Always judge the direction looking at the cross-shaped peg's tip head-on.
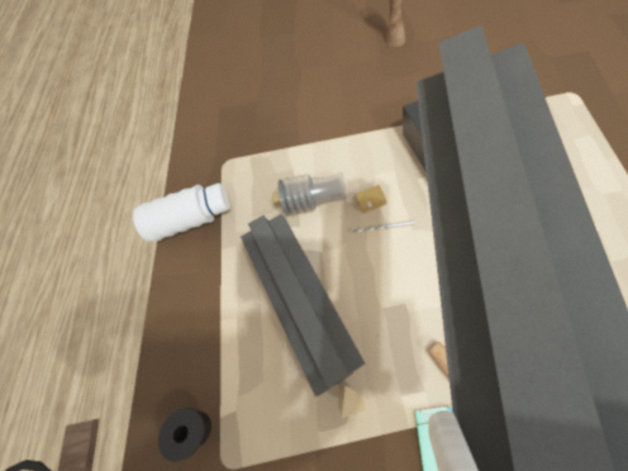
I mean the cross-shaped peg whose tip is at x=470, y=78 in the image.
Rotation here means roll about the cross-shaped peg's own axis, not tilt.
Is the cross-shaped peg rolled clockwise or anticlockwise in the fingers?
Clockwise
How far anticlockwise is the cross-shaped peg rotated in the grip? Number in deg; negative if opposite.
-25.5
